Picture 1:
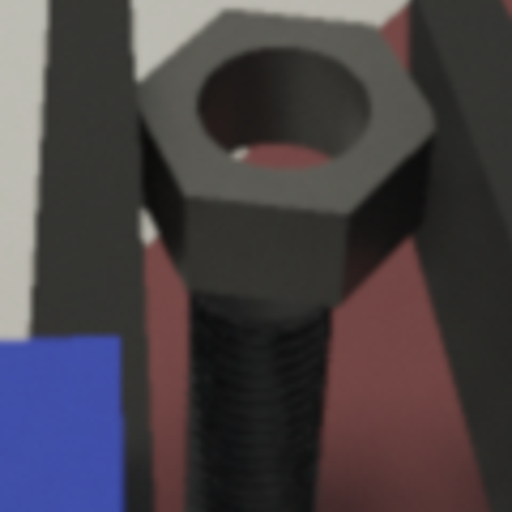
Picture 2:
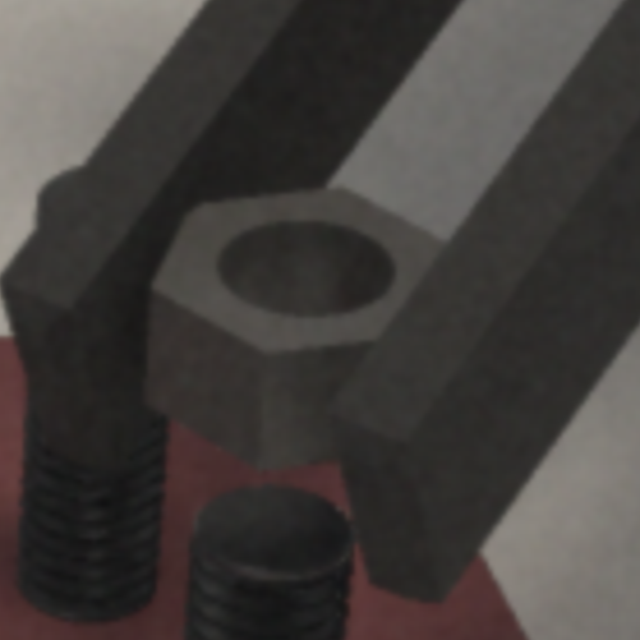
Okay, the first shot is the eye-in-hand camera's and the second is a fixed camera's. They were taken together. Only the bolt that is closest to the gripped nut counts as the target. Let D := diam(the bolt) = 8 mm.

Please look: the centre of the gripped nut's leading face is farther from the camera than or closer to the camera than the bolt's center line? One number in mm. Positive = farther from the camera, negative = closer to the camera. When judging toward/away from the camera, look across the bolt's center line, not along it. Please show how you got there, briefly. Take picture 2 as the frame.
Picture 2: lower end at (296, 389), bolt at (274, 526)
Picture 1: lower end at (279, 204), bolt at (263, 265)
Let g be the gap along the axis, d the offset away from picture 2's camera, and s the offset to the right in picture 2
s ≈ 0.5 mm
In picture 2 it looks 6.5 mm out along the axis: 0.83 g + 0.56 d = 6.5
In picture 1 it looks 3.0 mm out along the axis: 0.65 g - 0.62 d - 0.45 s = 3.0
Solving: g = 6.6 mm, d = 1.8 mm
Final answer: +1.8
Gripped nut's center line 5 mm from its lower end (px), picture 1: (282, 133)
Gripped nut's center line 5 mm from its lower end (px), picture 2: (303, 300)
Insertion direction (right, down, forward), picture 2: [0.03, 0.78, 0.63]
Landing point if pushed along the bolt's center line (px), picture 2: (286, 507)
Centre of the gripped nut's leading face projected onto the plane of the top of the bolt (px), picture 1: (274, 291)

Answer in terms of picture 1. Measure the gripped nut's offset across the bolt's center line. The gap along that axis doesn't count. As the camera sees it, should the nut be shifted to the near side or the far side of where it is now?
the far side

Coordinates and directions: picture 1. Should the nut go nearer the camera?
No
